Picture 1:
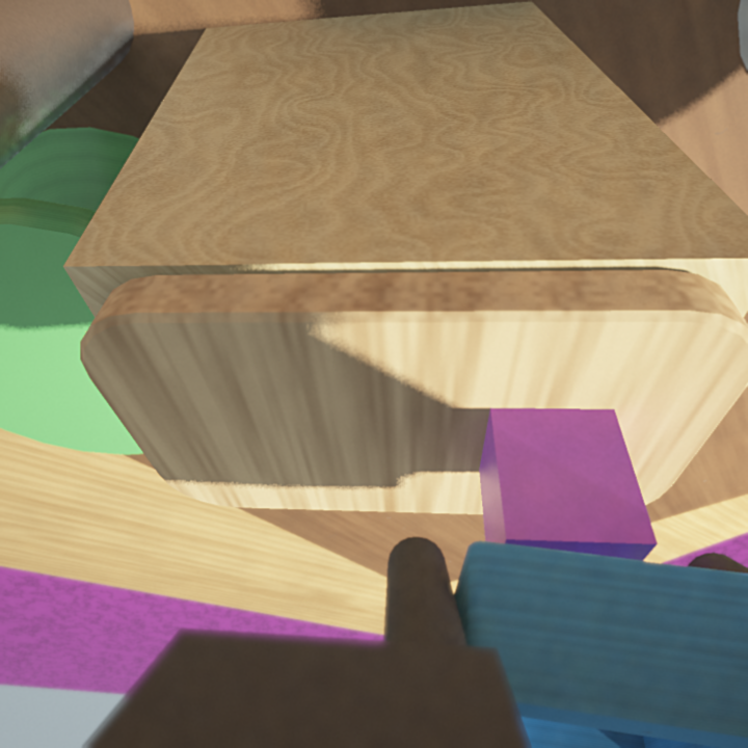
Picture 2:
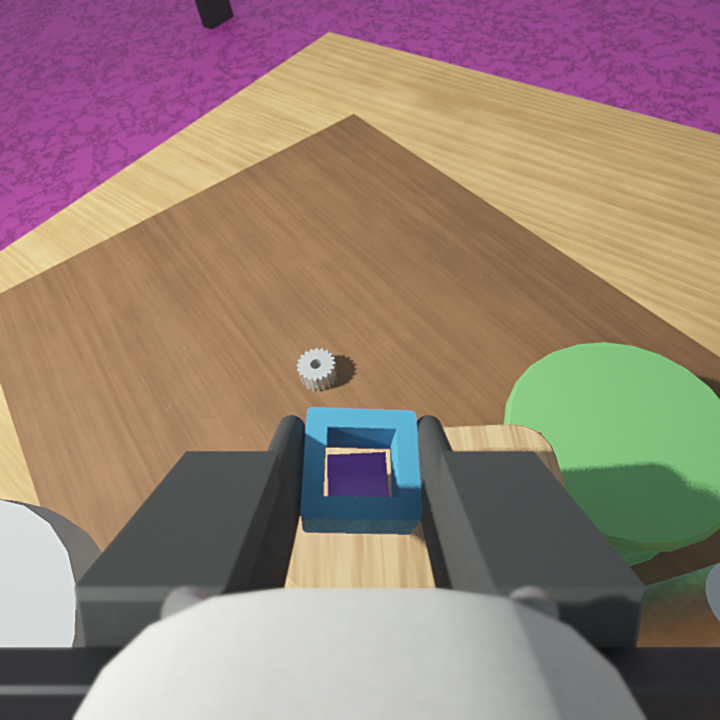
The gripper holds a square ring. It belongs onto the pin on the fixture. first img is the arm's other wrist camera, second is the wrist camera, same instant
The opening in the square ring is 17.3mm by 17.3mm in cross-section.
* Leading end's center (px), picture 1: (574, 605)
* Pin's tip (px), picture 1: (564, 569)
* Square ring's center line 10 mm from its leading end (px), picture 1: (586, 705)
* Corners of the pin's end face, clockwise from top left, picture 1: (505, 539), (658, 544), (614, 595), (489, 590)
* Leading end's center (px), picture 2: (358, 479)
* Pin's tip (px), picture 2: (357, 481)
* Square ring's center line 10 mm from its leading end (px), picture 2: (360, 465)
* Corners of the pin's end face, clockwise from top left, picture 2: (326, 454), (385, 451), (390, 510), (327, 513)
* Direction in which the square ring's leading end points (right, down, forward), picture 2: [-0.07, 0.54, 0.84]
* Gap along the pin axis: 5 mm
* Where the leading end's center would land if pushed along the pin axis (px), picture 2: (358, 485)
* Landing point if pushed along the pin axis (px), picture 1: (566, 565)

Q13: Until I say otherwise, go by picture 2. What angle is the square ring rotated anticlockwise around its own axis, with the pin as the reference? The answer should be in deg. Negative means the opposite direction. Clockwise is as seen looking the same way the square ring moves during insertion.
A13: -3

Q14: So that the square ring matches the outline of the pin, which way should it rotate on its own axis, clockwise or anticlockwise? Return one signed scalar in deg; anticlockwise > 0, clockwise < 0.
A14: 3

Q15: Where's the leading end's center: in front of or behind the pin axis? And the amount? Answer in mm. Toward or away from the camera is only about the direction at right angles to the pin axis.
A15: In front, 1 mm

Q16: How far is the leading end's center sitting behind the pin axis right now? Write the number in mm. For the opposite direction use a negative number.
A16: -1

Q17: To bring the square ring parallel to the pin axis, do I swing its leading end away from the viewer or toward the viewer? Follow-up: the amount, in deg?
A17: Toward, 1°

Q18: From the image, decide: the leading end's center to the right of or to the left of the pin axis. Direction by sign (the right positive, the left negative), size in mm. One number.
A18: 0

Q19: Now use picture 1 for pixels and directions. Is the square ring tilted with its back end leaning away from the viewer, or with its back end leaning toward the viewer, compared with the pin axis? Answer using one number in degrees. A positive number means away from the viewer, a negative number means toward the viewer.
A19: -2

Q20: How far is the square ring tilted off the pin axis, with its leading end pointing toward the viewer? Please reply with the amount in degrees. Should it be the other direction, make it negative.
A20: -2
